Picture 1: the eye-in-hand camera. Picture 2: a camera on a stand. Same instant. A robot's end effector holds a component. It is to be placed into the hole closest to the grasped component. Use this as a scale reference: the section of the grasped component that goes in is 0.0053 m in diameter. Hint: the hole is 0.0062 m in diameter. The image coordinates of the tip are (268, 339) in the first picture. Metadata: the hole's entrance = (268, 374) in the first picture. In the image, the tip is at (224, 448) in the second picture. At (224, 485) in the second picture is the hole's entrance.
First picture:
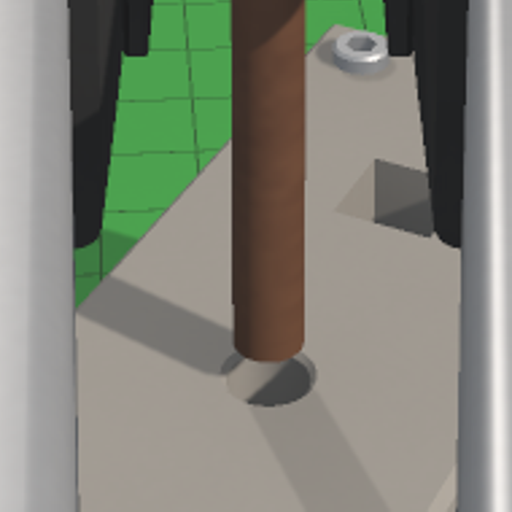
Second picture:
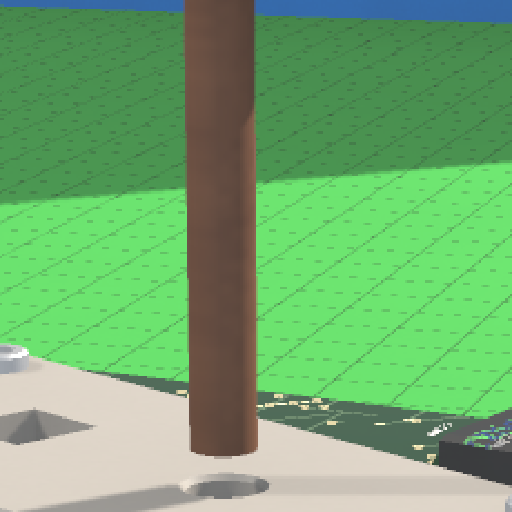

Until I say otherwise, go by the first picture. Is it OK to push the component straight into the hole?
Yes. It's lined up and straight, so push it straight in.
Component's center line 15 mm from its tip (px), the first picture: (268, 162)
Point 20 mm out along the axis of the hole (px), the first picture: (268, 137)
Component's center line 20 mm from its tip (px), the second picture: (221, 192)
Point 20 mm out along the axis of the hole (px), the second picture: (221, 232)
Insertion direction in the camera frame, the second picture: [0.01, 0.95, 0.33]
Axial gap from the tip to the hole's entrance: 3.0 mm
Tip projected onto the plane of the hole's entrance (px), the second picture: (224, 485)
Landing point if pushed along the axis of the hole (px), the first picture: (268, 374)
